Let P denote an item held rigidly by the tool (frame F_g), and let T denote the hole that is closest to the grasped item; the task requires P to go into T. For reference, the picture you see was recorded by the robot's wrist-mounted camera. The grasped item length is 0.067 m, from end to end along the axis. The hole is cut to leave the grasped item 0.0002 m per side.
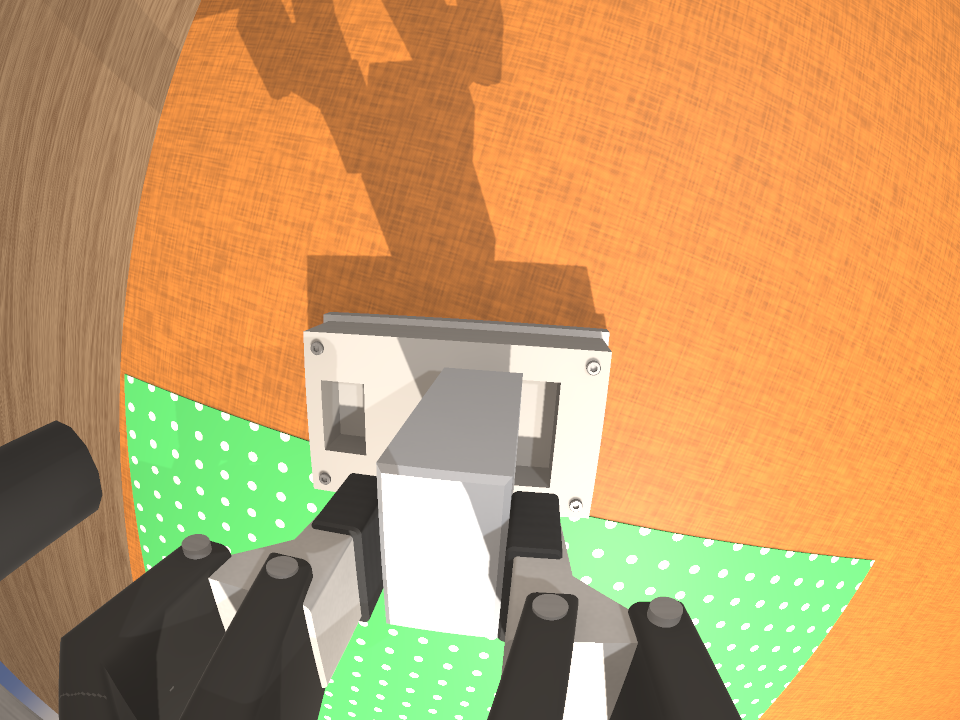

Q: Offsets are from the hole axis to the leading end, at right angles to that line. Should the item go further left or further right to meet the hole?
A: right
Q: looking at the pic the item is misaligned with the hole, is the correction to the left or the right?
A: to the right
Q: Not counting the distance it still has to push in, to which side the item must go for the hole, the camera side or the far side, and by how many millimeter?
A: To the far side, 5.2 mm.
